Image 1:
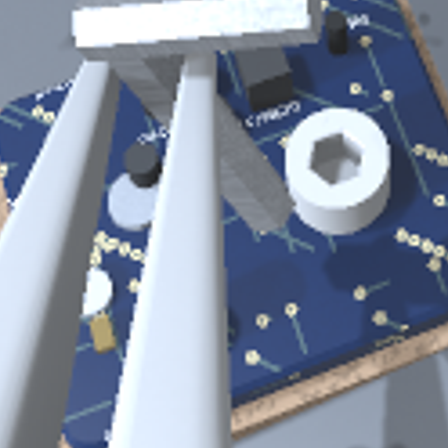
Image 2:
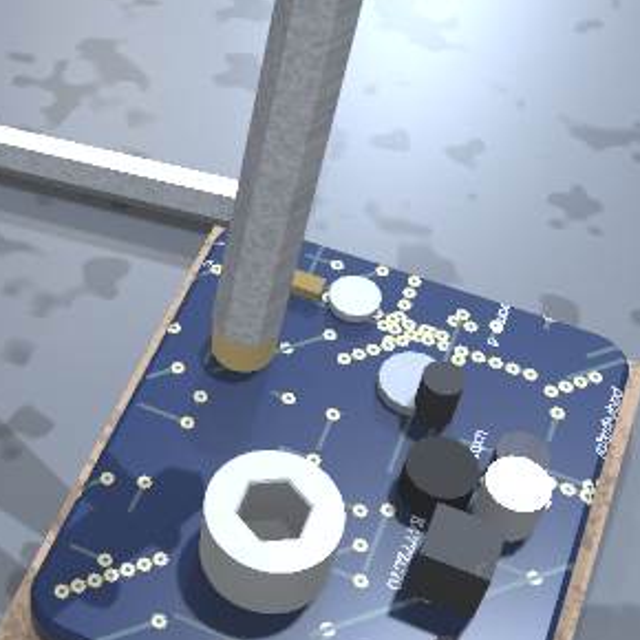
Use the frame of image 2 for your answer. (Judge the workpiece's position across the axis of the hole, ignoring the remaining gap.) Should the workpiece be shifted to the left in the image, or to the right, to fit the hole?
It should be shifted to the right.
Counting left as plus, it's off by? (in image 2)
5.5 mm
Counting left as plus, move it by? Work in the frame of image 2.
-5.5 mm
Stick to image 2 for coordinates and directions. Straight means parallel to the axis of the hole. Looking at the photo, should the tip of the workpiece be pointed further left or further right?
It should be pointed further right.
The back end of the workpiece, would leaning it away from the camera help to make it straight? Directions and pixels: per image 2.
No
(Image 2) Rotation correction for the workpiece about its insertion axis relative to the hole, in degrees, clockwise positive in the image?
-21
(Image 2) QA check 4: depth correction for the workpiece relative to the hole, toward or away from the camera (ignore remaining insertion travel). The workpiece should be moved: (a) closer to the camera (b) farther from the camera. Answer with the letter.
a
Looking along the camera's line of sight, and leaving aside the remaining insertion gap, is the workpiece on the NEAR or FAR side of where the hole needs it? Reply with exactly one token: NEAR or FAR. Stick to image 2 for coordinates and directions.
FAR
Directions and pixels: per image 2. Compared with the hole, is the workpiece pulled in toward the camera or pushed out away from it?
Pushed out
